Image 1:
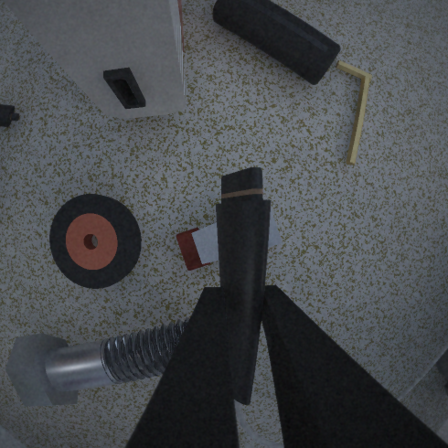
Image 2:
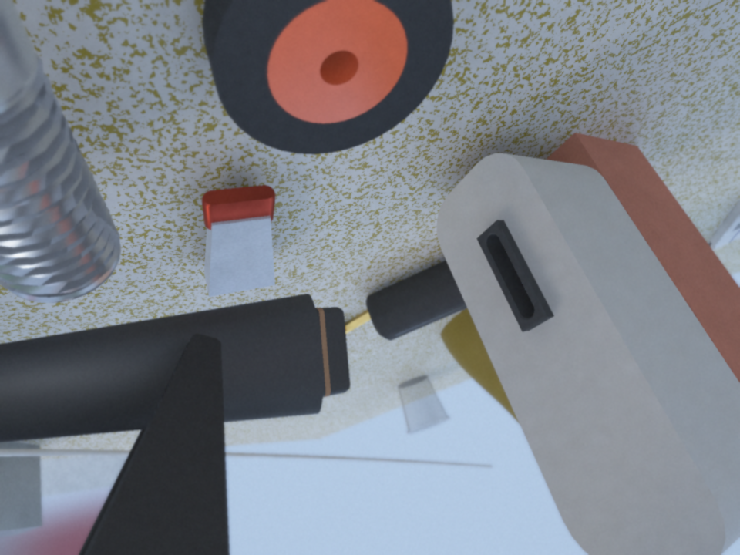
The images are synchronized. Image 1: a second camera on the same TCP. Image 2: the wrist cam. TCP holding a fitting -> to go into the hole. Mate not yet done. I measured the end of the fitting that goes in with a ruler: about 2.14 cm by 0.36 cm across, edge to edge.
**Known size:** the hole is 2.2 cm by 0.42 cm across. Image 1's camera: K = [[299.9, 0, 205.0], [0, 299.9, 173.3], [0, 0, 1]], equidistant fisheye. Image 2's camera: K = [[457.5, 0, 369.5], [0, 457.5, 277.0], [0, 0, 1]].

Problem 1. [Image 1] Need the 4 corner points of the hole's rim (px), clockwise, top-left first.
(111, 81), (124, 79), (139, 105), (128, 107)

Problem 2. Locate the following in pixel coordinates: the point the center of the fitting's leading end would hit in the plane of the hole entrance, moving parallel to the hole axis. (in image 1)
(230, 84)

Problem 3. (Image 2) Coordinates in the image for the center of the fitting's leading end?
(343, 349)

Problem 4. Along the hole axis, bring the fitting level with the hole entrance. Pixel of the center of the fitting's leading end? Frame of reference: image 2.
(429, 335)

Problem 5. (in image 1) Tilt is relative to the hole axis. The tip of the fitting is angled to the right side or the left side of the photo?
It is angled to the right side.

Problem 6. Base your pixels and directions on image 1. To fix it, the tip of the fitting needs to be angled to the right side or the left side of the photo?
It needs to be angled to the left side.

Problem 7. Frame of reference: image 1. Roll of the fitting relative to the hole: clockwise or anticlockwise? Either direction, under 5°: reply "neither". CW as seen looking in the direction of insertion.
Clockwise

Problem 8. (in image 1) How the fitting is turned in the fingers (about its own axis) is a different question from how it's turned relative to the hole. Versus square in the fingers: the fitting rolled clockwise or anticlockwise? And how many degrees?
Clockwise, 22°

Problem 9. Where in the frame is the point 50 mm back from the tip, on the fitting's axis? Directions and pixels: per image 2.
(119, 377)

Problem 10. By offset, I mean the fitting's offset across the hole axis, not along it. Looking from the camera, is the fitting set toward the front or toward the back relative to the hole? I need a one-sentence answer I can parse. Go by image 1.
It is set toward the front.

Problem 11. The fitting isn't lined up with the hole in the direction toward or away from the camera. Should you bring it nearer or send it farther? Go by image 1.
Farther

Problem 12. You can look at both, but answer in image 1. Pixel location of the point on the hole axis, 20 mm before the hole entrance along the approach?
(127, 154)

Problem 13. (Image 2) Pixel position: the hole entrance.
(508, 274)

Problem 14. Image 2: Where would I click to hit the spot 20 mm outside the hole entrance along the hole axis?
(444, 279)

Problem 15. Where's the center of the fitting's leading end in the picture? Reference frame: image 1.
(239, 172)

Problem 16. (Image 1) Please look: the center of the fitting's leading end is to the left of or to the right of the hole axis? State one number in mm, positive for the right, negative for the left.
33.4

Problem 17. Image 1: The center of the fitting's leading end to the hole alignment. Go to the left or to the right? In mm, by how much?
Left, 33.4 mm

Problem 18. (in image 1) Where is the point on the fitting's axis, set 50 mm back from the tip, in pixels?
(239, 336)

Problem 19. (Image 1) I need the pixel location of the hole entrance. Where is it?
(126, 94)

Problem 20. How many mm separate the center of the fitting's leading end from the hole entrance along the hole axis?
28.3 mm
